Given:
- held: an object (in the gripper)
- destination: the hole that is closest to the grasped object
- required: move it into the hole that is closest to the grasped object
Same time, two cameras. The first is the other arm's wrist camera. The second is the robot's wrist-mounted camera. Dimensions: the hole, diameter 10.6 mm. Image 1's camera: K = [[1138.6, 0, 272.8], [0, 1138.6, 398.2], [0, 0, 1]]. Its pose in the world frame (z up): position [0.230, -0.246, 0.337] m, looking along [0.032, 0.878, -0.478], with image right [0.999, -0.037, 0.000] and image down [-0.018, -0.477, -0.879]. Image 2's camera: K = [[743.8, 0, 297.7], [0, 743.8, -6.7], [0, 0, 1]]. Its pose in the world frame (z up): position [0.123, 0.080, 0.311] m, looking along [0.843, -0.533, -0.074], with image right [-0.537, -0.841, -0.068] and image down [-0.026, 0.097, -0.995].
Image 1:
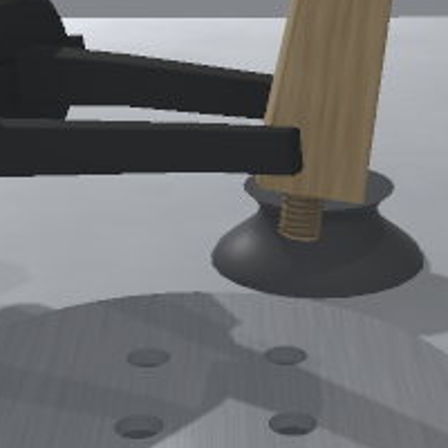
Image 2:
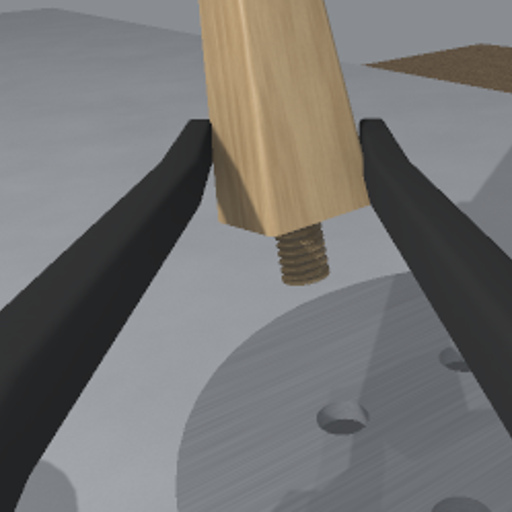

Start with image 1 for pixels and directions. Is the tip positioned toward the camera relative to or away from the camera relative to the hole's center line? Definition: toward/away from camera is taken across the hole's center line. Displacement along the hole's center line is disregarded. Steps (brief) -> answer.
Image 1: tip at x=298, y=233, hole at x=285, y=355
Image 2: tip at x=306, y=277, hole at x=342, y=417
Let g be the gap along the axis, d the offset away from image 1's camera, and s the offset to the right in image 1
s ≈ 2.7 mm
In image 1 it looks 28.4 mm out along the axis: 0.9 g + 0.44 d = 28.4
In image 2 it looks -5.4 mm across the axis (right is positive): -0.86 d - 0.51 s = -5.4
Solving: g = 29.3 mm, d = 4.7 mm
Answer: Away
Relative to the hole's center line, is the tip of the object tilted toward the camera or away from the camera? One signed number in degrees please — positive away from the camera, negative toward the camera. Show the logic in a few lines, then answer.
If it were straight, the object would be seen about 70° from end-on
It's seen about 72° from end-on
Its upper end leans 72 - 70 = 2° away from the camera, so its tip points toward the camera
Answer: -2
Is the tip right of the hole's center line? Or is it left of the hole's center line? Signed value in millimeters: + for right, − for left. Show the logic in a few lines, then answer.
Tip at x=298, y=233, hole at x=285, y=355
Gap along the axis ≈ 29.4 mm
Pushed straight in, it lands at x=296, y=347
Its miss has a component of 11.1 px right
Scale that way ≈ 4.1 px/mm
Offset = 11.1 / 4.1 = 2.7 mm
Answer: 2.7
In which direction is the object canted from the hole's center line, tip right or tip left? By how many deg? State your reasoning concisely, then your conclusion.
Tip at x=298, y=233
50 mm back along its center line: x=338, y=13
If it were straight, that would be at x=300, y=11
The difference has a component of 38.3 px right
At about 4.69 px/mm, that's 38.3 / 4.69 = 8.2 mm
Its upper end leans asin(8.2 / 50) = 9° that way, so its tip points left
Answer: Left, 9 deg
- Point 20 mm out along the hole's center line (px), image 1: x=286, y=278
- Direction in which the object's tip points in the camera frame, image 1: [-0.16, 0.88, 0.45]
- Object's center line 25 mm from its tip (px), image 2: x=284, y=151
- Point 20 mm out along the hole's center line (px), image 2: x=336, y=321
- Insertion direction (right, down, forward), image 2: [0.07, 0.99, 0.07]
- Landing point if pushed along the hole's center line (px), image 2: x=316, y=418
